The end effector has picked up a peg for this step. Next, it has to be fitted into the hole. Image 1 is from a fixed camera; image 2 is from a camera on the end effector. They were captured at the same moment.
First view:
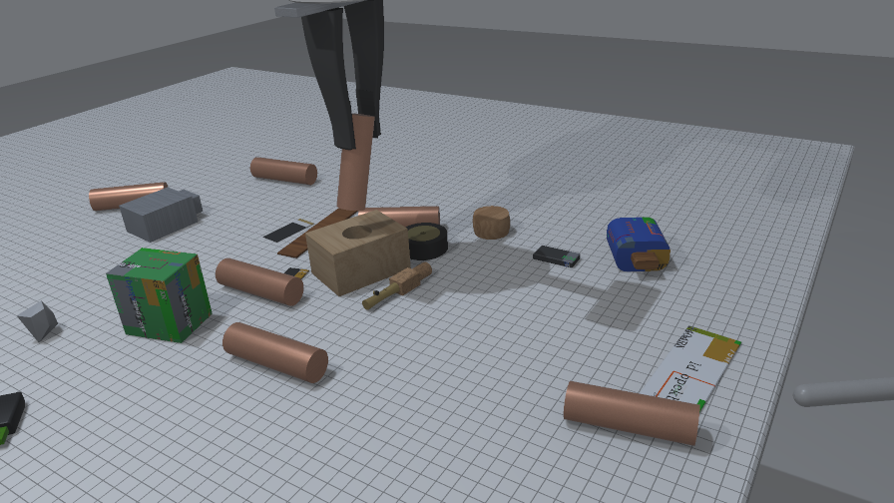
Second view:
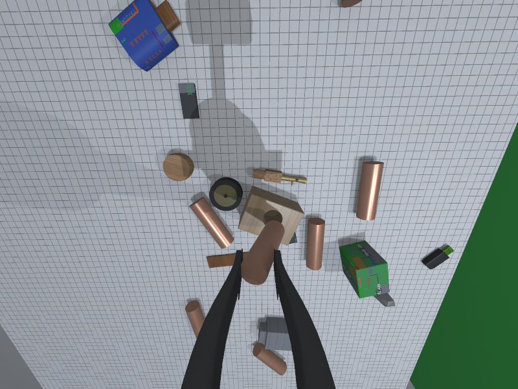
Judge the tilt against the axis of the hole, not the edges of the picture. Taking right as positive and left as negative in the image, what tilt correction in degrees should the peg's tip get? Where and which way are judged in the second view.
-17°
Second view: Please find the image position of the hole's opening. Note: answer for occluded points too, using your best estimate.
(272, 219)
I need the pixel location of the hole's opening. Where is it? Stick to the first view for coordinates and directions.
(357, 232)
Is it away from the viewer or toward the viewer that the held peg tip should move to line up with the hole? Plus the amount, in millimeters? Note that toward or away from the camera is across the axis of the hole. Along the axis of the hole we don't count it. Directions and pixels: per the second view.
3 mm toward
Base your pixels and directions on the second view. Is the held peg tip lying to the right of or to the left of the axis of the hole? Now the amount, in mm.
0 mm
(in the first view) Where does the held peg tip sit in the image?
(351, 207)
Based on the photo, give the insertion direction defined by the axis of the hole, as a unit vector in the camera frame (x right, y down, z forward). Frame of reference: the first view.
[0.05, 0.88, 0.48]
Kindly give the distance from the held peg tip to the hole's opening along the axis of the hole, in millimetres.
22
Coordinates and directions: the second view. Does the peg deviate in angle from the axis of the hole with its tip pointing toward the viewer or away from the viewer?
Away
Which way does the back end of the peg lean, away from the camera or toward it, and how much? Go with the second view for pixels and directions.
Toward the camera, 4 degrees.
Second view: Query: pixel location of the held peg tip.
(274, 229)
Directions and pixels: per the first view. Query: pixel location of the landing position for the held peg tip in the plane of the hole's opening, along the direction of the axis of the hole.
(354, 231)
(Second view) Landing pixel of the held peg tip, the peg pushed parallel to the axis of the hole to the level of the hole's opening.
(273, 221)
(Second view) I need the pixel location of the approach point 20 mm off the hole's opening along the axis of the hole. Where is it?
(273, 226)
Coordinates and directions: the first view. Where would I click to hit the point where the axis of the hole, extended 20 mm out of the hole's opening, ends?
(354, 210)
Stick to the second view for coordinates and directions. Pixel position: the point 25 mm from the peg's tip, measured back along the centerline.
(269, 240)
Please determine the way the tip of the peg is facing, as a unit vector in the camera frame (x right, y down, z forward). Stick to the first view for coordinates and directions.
[-0.13, 0.96, 0.24]
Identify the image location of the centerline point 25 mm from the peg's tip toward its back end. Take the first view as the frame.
(353, 177)
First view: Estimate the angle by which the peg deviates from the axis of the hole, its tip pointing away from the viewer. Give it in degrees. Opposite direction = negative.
-13
